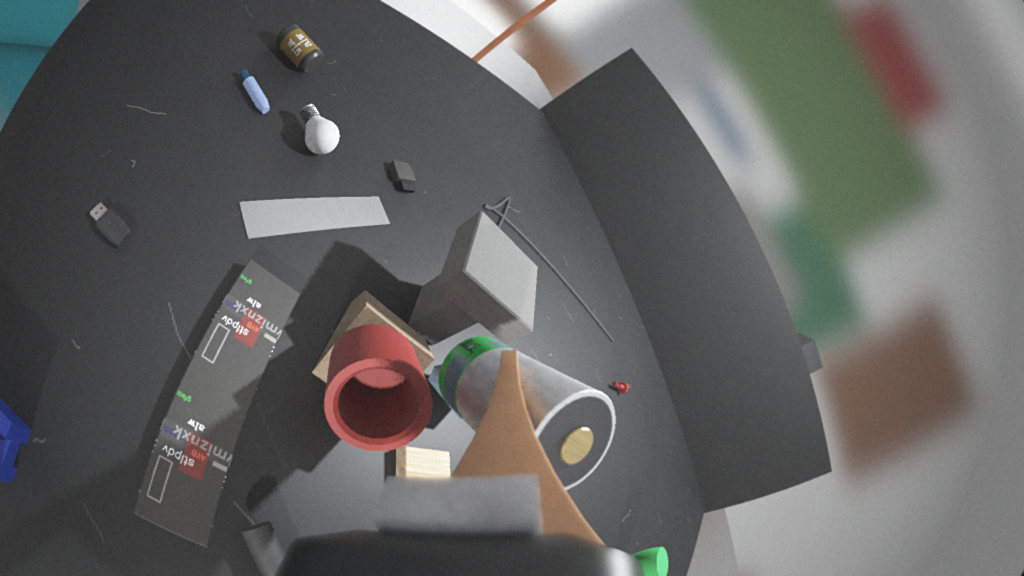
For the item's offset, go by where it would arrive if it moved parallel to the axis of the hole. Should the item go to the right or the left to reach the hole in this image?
The left
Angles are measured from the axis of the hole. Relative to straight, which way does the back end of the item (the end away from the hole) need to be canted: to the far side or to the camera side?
Far side
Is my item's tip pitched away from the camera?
Yes.
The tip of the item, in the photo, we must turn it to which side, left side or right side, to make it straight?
right
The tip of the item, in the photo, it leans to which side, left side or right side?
left
